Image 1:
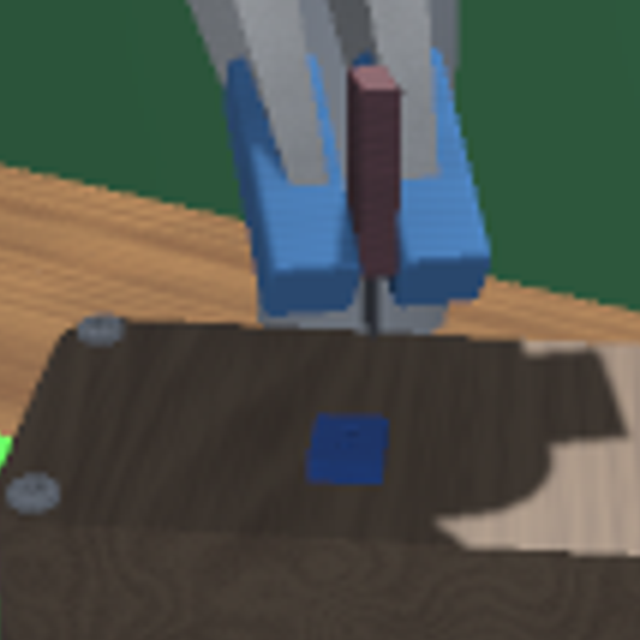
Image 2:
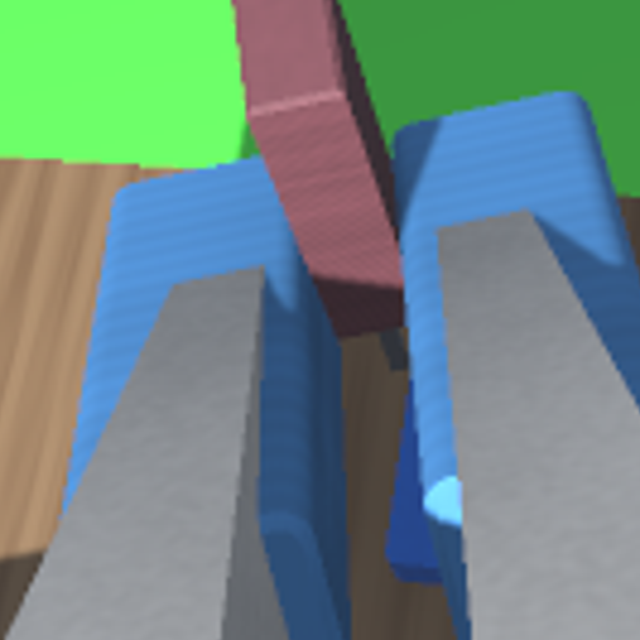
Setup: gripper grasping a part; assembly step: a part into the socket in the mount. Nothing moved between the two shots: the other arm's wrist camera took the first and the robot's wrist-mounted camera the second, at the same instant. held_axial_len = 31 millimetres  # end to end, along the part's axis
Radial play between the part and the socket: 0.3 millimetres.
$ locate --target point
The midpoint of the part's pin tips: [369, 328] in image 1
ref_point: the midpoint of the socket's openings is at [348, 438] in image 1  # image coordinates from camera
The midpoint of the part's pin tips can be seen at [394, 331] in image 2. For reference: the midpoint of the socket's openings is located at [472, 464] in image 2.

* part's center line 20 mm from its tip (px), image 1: [372, 170]

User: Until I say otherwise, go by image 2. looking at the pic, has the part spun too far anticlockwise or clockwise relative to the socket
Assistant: anticlockwise
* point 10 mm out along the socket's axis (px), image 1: [349, 364]
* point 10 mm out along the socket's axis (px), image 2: [448, 394]
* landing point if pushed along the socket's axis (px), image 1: [367, 443]
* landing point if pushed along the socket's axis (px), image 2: [435, 443]

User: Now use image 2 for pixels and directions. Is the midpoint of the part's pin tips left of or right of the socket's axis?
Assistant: left

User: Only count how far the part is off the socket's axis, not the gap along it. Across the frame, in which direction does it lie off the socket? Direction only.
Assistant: left

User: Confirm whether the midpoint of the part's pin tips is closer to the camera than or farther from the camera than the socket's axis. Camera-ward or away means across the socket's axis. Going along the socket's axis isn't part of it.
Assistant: farther

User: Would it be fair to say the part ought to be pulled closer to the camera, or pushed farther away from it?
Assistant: pulled

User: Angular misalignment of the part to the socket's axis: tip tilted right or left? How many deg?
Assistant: 0°

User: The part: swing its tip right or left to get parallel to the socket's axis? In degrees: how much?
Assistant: 0°

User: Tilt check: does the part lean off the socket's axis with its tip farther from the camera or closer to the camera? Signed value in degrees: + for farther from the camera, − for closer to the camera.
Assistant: 0
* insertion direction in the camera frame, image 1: [-0.04, 0.88, 0.48]
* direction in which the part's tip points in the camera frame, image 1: [-0.04, 0.88, 0.48]
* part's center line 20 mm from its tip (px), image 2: [328, 150]
